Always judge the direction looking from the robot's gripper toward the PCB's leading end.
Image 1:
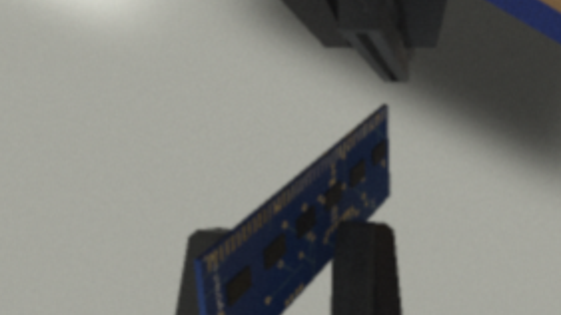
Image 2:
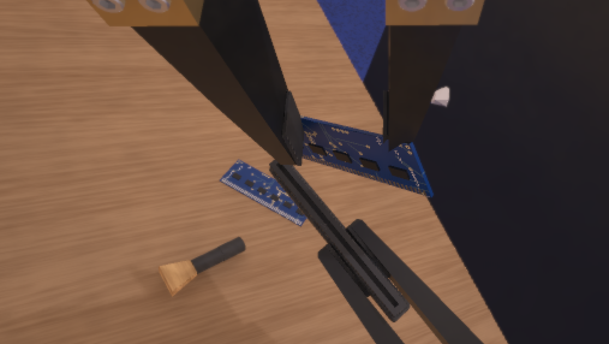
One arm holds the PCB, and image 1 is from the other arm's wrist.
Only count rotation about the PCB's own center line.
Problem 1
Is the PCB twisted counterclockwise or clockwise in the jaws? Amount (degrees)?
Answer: 31 degrees clockwise
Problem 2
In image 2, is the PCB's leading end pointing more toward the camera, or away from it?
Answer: Away
